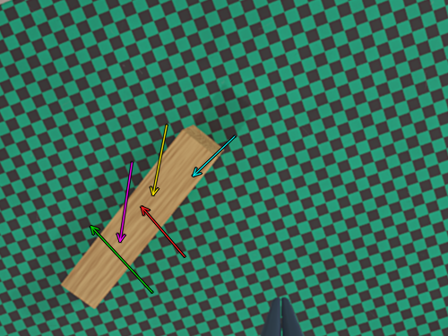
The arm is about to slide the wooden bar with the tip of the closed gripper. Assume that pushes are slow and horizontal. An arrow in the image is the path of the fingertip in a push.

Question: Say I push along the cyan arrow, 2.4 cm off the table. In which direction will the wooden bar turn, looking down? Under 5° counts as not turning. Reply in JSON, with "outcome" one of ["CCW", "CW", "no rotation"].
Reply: {"outcome": "no rotation"}
